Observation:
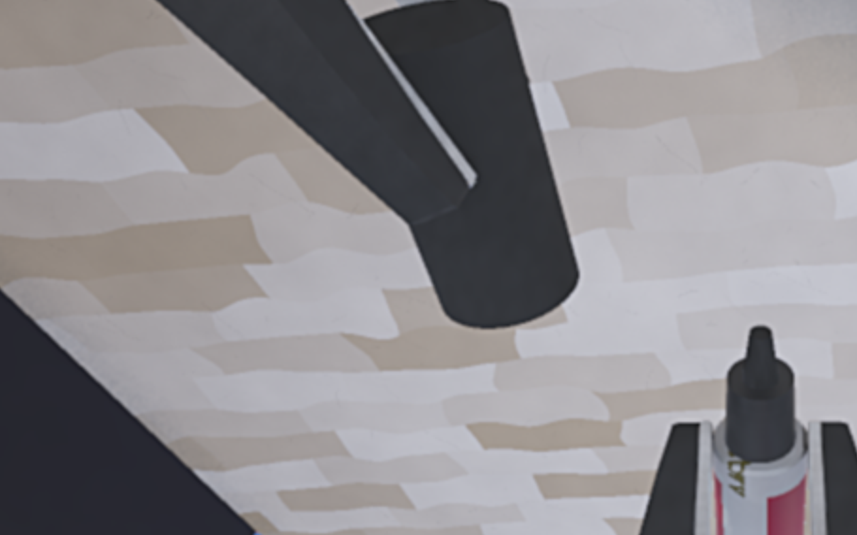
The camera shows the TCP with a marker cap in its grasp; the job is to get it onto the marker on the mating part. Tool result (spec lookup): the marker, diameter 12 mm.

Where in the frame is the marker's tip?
(760, 332)
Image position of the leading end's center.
(512, 288)
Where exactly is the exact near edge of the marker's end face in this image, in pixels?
(762, 339)
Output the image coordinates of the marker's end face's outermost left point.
(748, 333)
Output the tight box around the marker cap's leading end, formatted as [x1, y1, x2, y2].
[442, 250, 580, 331]
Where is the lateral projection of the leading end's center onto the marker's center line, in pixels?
(761, 220)
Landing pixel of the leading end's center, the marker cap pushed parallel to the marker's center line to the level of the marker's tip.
(538, 405)
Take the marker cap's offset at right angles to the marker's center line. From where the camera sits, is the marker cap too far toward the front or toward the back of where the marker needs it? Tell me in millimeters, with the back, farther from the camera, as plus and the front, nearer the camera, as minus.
-10.8 mm
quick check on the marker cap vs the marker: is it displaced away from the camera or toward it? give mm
toward the camera, 10.8 mm
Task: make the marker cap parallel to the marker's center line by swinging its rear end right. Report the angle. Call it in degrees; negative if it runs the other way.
5
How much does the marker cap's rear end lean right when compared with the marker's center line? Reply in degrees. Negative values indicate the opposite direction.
-5
